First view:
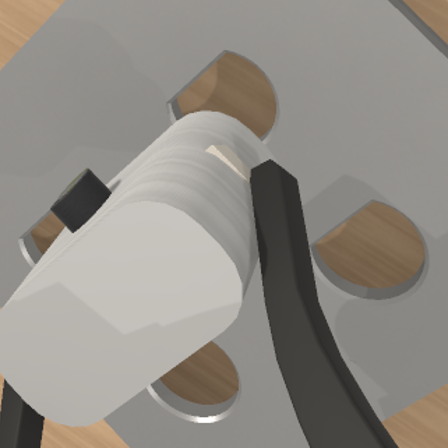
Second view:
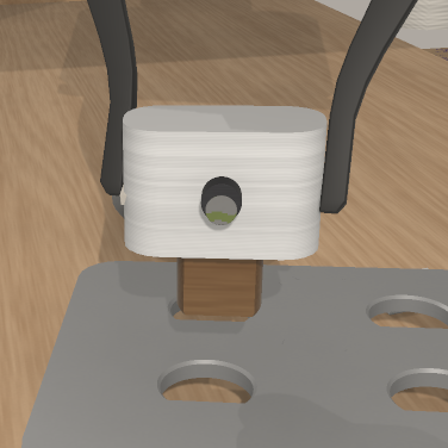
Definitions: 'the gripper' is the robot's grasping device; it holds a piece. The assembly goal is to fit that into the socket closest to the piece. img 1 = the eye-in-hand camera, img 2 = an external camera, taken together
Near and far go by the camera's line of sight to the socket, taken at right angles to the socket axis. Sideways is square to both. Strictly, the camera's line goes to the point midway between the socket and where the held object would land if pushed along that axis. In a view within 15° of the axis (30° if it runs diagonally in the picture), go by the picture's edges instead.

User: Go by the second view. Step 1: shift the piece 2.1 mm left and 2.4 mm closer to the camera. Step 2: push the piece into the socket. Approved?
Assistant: Yes. It's already straight, so go ahead.
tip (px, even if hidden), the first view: x=196, y=166
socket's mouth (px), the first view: x=221, y=104
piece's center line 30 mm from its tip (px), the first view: x=132, y=276
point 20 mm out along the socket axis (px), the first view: x=189, y=156
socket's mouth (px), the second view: x=206, y=384
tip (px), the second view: x=218, y=305
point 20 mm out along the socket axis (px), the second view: x=208, y=297
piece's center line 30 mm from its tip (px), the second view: x=222, y=163
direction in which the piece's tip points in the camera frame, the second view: [0.03, 0.91, 0.41]
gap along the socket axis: 17.2 mm
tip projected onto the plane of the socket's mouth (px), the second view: x=216, y=378
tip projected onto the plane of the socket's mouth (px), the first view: x=222, y=121
